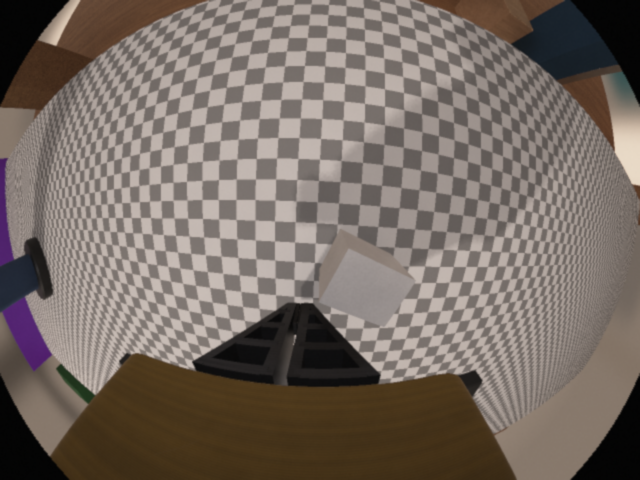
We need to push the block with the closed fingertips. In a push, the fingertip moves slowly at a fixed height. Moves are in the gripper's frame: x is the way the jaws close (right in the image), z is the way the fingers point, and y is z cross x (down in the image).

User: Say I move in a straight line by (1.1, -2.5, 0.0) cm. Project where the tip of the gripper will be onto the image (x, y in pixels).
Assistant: (323, 262)

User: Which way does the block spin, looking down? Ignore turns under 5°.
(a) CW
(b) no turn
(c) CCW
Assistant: a

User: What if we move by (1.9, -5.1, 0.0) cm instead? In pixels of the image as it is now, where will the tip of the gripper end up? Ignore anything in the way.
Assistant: (341, 204)

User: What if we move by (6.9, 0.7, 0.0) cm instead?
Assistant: (427, 314)
